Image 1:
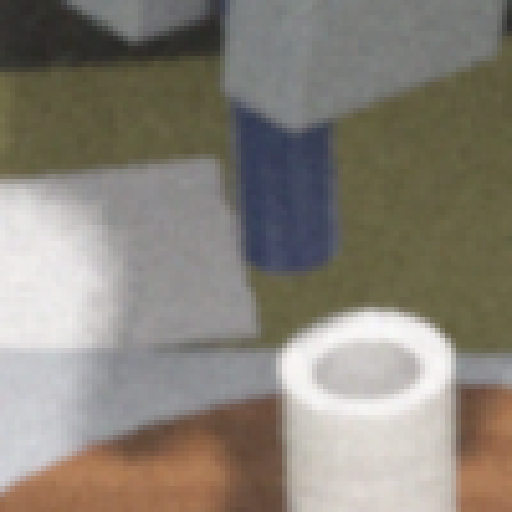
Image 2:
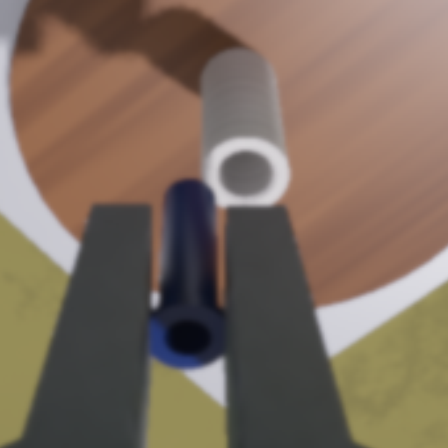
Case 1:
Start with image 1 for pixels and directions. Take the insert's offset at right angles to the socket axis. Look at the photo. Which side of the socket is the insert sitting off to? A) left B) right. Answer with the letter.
A

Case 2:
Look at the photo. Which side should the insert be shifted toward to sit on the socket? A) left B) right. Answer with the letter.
B

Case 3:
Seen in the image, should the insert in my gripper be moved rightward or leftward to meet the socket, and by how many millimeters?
Rightward, 5 mm

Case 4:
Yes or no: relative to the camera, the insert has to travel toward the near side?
Yes
